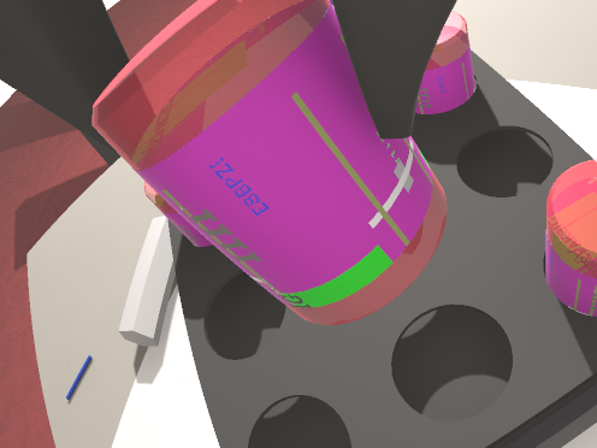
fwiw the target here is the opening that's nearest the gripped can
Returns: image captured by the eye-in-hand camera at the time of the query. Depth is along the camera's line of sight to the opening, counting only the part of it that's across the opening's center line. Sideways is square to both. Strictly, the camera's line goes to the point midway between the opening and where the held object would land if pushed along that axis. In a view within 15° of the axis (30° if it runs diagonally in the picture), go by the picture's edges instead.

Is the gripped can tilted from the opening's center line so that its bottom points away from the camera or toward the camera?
Toward

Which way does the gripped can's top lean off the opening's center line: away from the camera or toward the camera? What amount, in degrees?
13° away

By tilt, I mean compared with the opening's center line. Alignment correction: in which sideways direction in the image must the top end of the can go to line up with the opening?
Right

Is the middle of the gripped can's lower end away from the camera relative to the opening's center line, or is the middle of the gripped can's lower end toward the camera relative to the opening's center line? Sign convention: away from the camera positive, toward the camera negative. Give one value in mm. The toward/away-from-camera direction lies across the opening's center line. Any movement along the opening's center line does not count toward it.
+5.0

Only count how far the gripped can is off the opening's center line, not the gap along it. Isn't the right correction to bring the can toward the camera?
Yes

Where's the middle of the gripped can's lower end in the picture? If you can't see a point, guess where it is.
(363, 242)

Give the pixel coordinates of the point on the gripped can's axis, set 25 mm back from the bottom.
(296, 166)

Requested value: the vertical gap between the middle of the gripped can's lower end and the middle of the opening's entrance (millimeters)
77.6

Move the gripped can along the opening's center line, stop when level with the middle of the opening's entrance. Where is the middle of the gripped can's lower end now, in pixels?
(433, 355)
